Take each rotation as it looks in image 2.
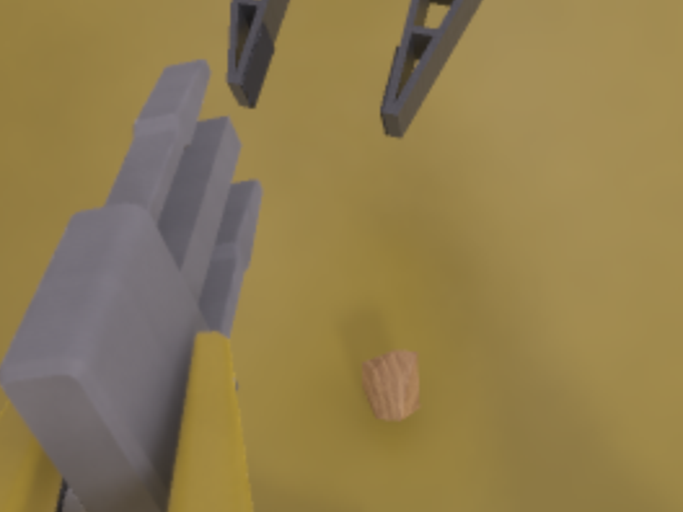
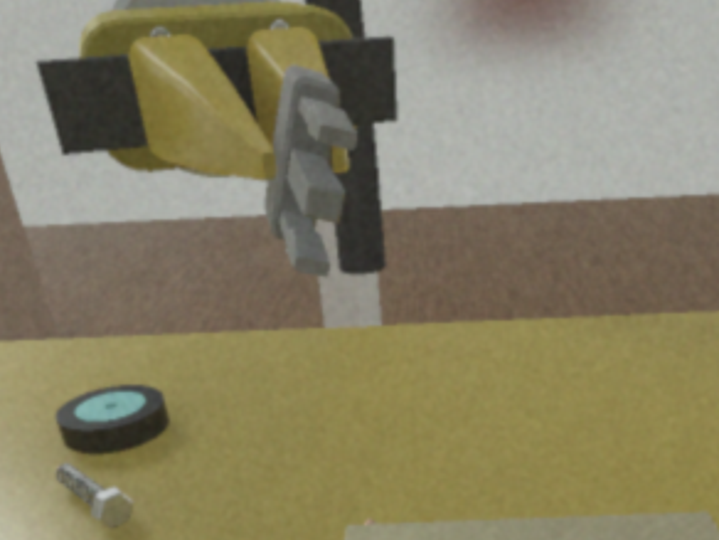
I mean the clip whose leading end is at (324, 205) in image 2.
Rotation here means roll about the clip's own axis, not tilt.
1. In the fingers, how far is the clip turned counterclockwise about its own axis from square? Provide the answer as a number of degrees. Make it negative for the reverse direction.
-17

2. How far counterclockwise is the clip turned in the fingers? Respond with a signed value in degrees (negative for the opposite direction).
-17
